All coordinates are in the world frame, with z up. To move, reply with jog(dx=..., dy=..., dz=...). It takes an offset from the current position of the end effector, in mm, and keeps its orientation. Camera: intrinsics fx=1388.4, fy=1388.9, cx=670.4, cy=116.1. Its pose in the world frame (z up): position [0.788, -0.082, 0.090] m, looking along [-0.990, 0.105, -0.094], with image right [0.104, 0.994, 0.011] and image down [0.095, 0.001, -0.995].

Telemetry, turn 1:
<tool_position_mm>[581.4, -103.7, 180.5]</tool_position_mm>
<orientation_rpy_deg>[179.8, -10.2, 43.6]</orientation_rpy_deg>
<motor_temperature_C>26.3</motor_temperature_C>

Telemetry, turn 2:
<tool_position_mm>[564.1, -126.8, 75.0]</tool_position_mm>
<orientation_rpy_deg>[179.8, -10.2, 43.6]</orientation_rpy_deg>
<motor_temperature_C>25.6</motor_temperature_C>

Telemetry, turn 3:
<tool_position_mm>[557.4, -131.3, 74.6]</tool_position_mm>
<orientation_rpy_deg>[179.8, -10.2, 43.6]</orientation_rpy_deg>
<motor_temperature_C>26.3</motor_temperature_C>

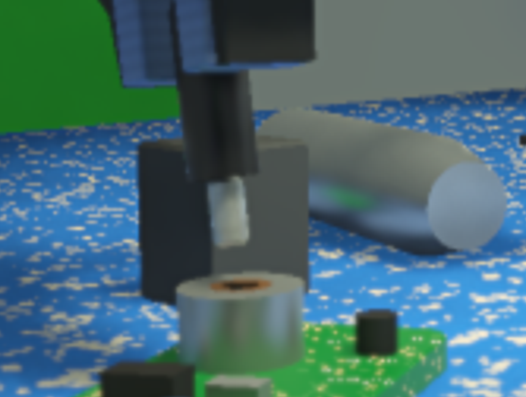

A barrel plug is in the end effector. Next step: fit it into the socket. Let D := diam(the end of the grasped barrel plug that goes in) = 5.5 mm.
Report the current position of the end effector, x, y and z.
[557.4, -131.3, 74.6]
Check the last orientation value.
[179.8, -10.2, 43.6]
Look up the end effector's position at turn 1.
[581.4, -103.7, 180.5]
